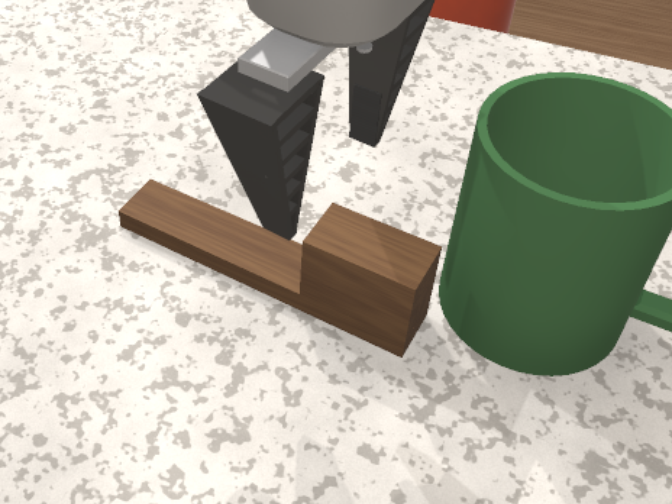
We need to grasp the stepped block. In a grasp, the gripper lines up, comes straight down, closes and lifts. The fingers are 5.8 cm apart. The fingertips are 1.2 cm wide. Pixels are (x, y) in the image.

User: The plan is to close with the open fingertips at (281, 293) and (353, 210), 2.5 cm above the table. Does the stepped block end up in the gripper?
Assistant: Yes.
